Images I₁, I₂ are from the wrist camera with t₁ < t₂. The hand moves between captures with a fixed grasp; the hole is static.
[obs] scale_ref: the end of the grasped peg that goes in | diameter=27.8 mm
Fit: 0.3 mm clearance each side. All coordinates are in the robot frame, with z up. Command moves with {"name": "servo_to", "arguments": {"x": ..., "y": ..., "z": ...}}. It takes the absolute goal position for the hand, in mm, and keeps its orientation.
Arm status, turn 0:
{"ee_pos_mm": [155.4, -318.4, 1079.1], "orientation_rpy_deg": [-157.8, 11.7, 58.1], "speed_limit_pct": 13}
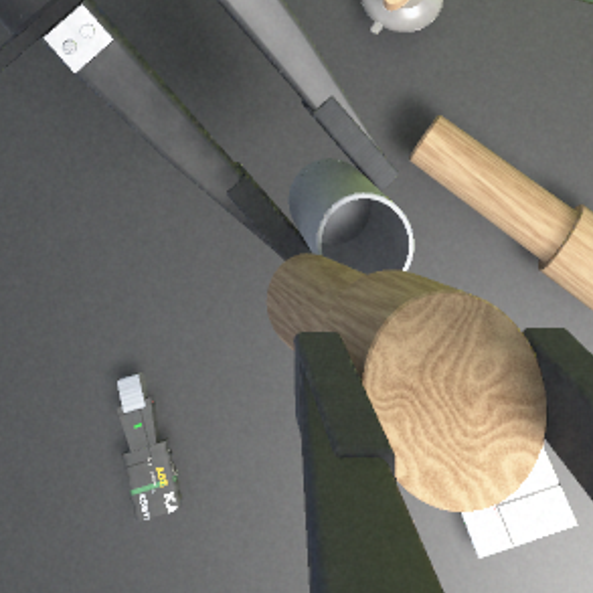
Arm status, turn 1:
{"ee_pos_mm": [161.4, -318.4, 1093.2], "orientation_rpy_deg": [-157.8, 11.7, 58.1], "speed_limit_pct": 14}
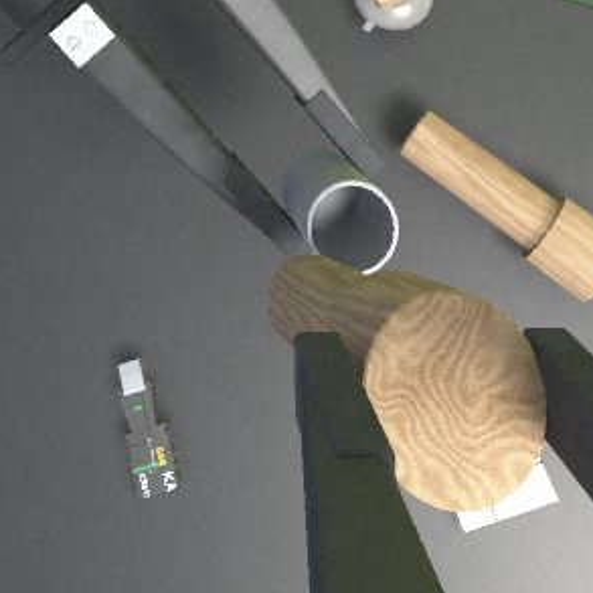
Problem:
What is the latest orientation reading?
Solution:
[-157.8, 11.7, 58.1]
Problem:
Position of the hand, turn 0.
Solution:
[155.4, -318.4, 1079.1]
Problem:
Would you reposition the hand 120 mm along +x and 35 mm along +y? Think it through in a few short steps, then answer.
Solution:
Now at [161.4, -318.4, 1093.2]
Move by [120.0, 35.0, 0.0]
x: 161.4 + 120.0 = 281.4
y: -318.4 + 35.0 = -283.4
z: 1093.2 + 0.0 = 1093.2
Answer: {"name": "servo_to", "arguments": {"x": 281.4, "y": -283.4, "z": 1093.2}}
